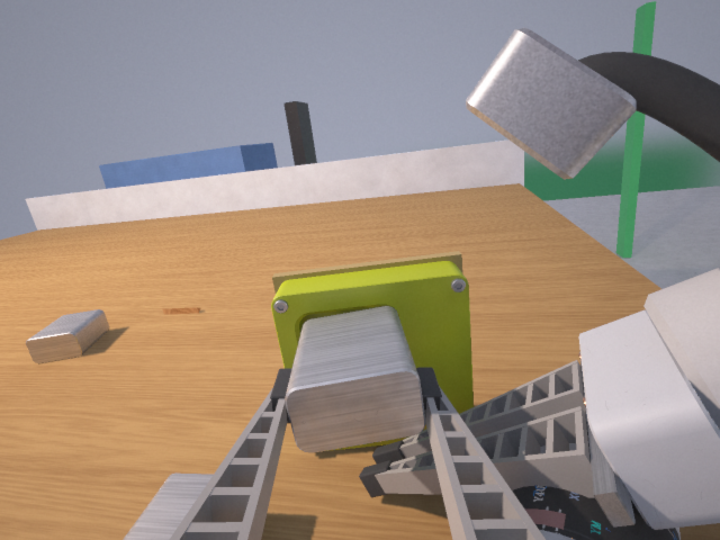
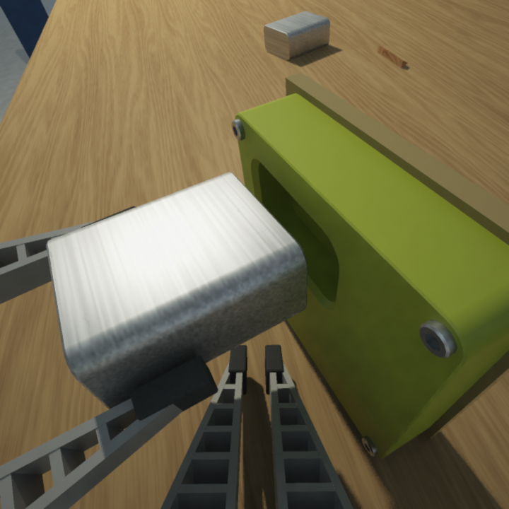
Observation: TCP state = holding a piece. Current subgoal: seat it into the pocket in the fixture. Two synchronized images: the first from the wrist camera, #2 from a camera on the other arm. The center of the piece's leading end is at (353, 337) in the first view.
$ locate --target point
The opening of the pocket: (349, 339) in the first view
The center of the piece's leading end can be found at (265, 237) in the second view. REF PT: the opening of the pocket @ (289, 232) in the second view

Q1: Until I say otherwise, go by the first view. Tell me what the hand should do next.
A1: Tilt the piece's tail end 2° further from the camera, pivoting on its leading end. Turn it 3° clockwise, as seen from its tail end. Move the piece 2 mm to the left and 6 mm further from the camera. Then push it straight in.

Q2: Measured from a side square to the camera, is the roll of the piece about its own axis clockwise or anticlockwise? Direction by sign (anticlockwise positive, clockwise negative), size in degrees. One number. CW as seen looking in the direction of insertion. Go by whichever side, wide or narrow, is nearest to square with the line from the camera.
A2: 8

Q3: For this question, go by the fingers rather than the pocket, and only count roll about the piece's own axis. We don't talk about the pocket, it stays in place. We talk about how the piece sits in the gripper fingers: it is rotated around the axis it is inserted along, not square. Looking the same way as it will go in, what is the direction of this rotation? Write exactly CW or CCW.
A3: CCW

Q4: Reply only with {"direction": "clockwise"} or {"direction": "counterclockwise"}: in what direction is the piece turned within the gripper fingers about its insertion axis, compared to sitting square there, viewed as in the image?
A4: {"direction": "counterclockwise"}
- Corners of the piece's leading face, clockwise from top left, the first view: (301, 321), (394, 305), (402, 353), (313, 369)
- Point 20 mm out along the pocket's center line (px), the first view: (348, 360)
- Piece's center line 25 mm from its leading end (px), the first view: (354, 364)
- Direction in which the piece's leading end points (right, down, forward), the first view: [-0.04, -0.27, 0.96]
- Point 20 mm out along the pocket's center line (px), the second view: (235, 256)
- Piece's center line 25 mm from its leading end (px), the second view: (191, 271)
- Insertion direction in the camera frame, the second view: [0.89, -0.40, 0.23]
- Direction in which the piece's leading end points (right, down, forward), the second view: [0.87, -0.40, 0.28]
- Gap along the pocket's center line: 10 mm
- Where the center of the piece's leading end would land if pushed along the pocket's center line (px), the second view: (293, 225)
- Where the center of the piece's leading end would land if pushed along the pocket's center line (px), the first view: (353, 328)

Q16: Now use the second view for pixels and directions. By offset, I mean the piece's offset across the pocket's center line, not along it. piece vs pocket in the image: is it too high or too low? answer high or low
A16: high
